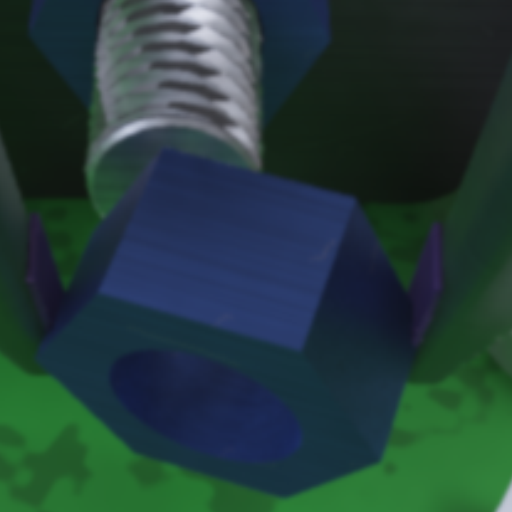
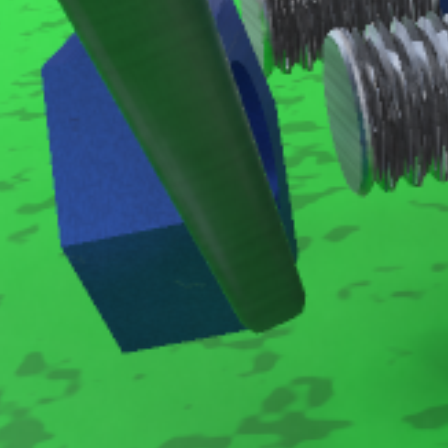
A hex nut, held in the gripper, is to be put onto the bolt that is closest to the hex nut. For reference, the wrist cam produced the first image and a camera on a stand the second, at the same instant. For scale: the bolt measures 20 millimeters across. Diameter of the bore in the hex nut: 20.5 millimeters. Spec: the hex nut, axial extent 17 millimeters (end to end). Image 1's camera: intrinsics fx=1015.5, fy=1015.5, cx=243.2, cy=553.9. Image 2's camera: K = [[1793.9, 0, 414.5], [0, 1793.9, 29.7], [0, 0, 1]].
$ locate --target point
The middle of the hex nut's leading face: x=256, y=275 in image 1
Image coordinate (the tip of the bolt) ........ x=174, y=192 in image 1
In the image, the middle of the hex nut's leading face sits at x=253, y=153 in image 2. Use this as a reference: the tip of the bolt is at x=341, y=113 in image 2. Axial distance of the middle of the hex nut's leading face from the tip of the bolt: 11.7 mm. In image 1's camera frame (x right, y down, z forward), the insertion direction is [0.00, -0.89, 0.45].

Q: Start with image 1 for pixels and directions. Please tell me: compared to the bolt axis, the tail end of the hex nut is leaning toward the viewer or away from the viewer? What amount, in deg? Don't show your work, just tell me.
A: 7° away

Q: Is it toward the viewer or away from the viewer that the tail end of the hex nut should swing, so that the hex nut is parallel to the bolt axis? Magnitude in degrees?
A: 7° toward

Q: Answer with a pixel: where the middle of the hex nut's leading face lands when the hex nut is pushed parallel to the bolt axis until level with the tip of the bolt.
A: x=255, y=194

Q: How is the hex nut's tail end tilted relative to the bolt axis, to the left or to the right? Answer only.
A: Left

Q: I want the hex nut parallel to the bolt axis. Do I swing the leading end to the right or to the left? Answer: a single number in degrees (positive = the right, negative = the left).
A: -18

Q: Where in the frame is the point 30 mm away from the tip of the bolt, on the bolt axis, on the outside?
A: x=166, y=416

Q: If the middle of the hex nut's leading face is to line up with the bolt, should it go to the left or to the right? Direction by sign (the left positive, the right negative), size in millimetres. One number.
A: 9.0

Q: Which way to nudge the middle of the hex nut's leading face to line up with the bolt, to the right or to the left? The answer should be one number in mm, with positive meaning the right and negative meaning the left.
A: -9.0

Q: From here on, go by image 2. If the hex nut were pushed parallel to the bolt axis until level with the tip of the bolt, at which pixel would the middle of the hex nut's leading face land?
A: x=359, y=134

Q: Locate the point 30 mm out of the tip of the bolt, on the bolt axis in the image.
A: x=76, y=160

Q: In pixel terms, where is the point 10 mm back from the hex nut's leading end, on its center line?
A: x=164, y=171

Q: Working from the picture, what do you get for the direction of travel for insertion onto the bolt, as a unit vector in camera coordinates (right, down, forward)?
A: [0.96, -0.16, 0.23]

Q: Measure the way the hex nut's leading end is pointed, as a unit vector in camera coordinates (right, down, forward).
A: [0.97, -0.20, -0.11]

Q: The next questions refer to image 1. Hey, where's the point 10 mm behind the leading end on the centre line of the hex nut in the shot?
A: x=226, y=352

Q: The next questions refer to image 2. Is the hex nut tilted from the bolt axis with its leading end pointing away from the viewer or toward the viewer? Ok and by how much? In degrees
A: 20° toward

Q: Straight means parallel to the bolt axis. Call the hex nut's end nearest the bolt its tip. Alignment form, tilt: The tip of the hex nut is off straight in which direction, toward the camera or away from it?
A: The tip is off straight by 20° toward the camera.

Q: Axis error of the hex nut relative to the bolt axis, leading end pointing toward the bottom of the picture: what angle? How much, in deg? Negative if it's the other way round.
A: -1
